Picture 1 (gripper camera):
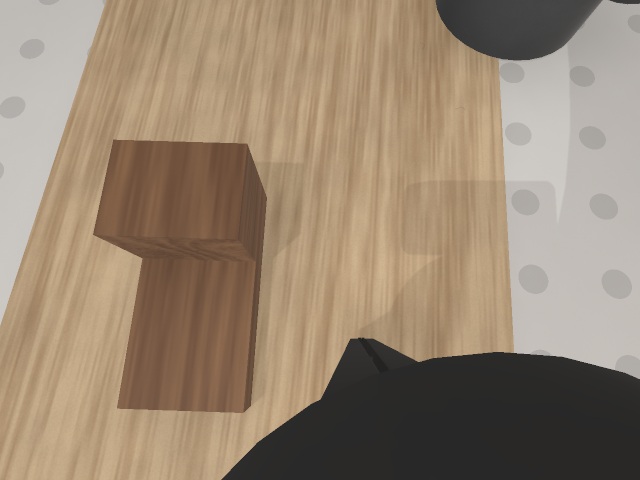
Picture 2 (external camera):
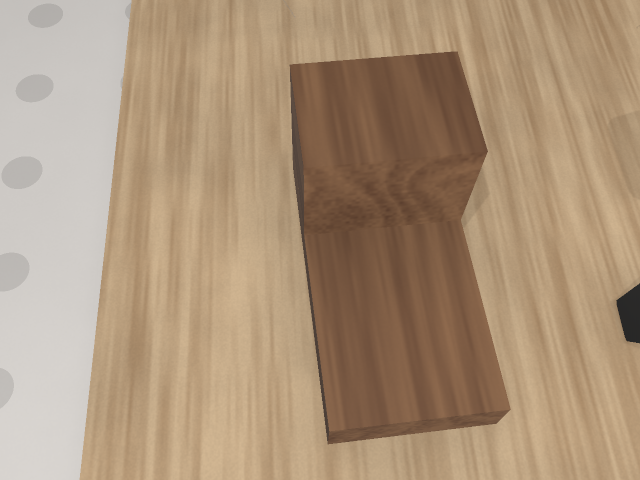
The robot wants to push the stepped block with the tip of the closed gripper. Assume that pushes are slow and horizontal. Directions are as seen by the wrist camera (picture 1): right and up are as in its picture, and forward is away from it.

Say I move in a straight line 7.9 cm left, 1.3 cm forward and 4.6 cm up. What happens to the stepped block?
It slides along with almost no turn.

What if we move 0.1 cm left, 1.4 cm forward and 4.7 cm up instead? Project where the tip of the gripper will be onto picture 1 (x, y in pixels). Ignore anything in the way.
(356, 245)

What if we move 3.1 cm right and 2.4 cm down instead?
(431, 405)

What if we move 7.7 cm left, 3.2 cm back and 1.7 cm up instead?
(155, 332)

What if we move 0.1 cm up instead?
(362, 350)

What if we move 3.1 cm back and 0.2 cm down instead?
(371, 384)

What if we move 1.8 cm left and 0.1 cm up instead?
(320, 349)
